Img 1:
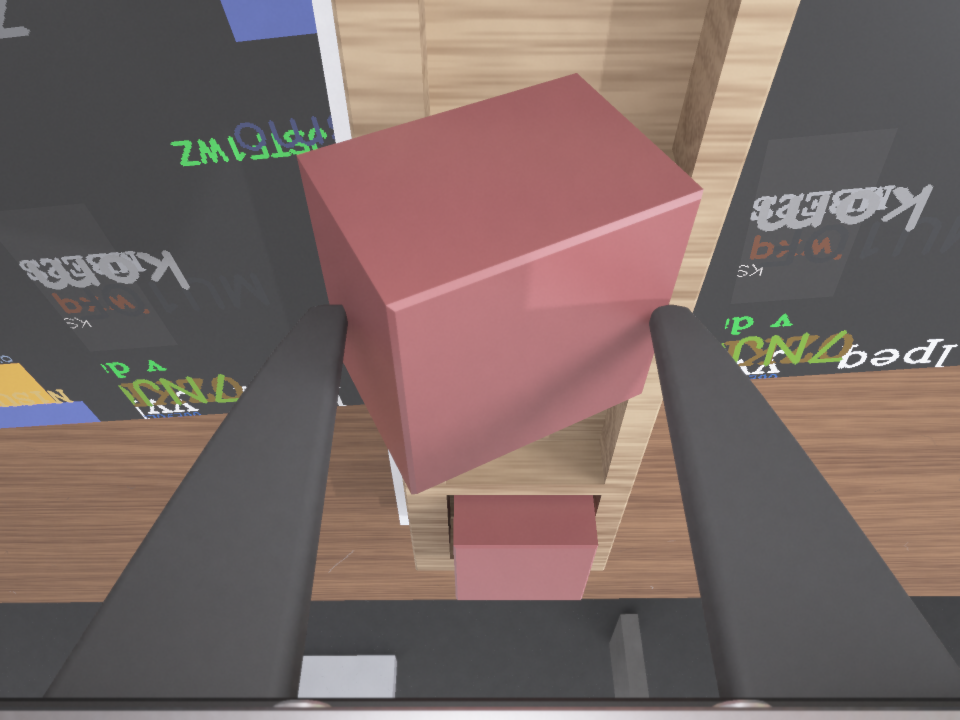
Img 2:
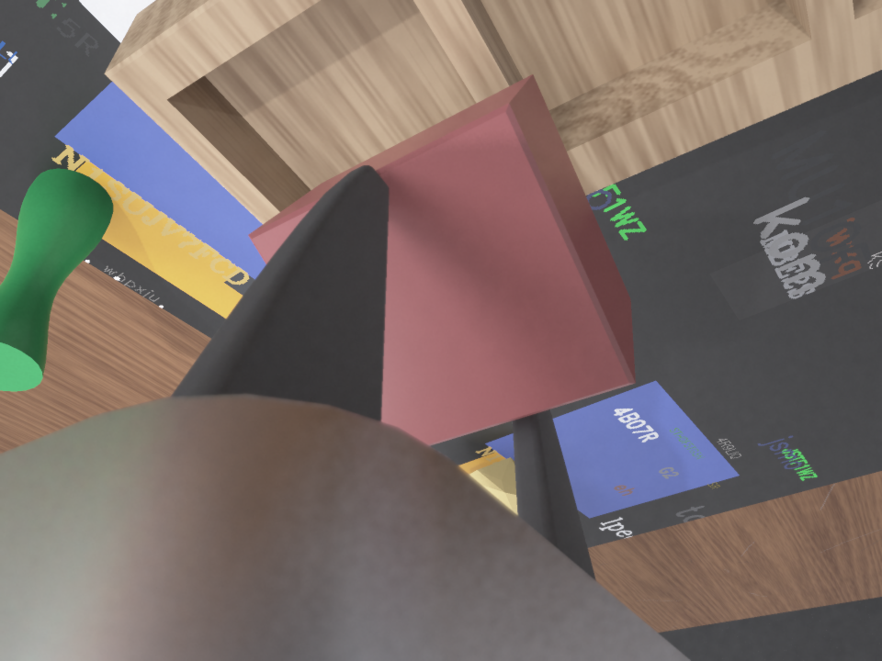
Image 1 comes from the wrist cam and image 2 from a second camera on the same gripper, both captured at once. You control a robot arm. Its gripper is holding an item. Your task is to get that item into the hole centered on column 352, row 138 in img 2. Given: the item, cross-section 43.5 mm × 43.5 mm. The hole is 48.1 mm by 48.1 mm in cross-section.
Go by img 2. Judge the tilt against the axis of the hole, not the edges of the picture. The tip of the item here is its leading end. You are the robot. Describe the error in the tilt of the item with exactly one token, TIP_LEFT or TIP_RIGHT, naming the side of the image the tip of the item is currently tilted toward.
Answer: TIP_RIGHT
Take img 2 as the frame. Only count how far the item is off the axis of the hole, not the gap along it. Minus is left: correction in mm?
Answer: -23.6 mm
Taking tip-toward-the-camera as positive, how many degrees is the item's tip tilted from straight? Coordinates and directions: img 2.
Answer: -23 degrees
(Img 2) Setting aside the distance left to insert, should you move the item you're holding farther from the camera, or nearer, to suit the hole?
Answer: Nearer
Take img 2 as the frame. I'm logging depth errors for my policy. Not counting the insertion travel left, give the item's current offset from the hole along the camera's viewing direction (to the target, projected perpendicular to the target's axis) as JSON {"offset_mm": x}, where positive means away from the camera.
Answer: {"offset_mm": 8.8}
